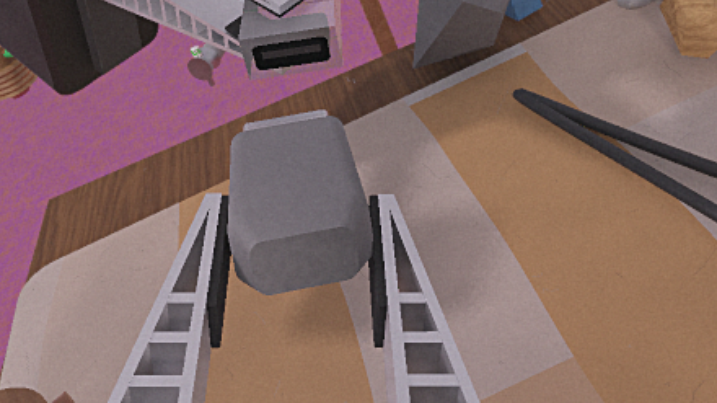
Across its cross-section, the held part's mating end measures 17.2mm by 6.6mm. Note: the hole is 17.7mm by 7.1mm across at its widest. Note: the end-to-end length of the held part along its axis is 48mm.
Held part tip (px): (287, 131)
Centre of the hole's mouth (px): (291, 53)
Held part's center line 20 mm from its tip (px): (293, 175)
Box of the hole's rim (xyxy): [250, 35, 331, 71]
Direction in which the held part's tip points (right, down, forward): [-0.11, -0.22, 0.97]
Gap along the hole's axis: 2.9 cm
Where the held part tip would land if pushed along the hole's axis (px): (291, 47)

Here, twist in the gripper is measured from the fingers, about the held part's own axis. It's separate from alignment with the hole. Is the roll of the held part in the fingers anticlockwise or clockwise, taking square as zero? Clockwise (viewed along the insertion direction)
Anticlockwise

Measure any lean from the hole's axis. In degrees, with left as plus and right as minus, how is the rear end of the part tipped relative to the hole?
-4°

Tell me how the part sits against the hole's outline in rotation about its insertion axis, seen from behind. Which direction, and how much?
Clockwise, 2 degrees

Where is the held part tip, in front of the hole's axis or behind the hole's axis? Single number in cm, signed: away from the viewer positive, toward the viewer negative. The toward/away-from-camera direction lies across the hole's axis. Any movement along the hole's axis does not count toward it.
-0.2

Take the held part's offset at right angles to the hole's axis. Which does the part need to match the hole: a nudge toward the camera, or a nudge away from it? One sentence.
It needs a nudge away from the camera.

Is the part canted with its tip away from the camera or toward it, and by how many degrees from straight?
Tip away from the camera, 19°
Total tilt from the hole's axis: 19°
